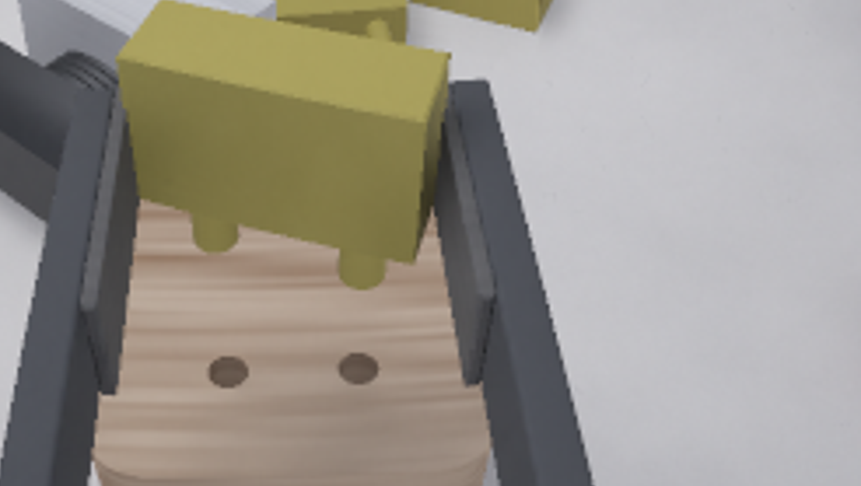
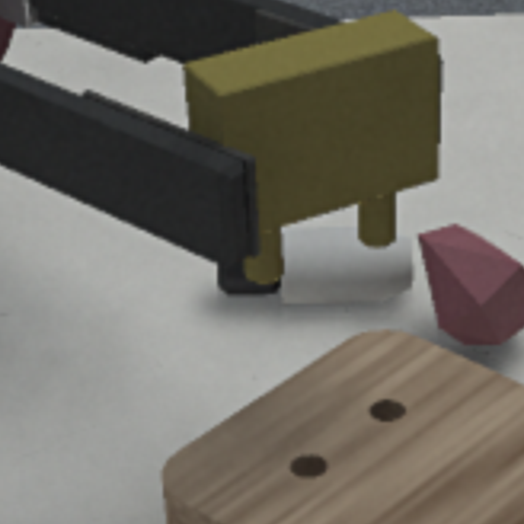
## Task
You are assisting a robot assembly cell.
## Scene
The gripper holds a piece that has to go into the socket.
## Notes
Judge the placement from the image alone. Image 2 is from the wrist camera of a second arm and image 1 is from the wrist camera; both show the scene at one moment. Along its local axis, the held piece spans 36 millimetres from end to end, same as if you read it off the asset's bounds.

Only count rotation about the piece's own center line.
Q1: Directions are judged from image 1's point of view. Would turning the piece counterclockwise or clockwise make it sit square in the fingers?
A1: Counterclockwise
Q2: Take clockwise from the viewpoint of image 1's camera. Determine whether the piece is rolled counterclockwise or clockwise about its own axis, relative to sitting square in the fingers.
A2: Clockwise
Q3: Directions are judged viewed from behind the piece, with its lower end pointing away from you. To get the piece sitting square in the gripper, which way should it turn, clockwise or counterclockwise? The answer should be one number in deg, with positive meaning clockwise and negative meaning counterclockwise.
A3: -20
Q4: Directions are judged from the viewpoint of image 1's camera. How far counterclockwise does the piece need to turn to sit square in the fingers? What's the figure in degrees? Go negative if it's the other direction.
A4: 20
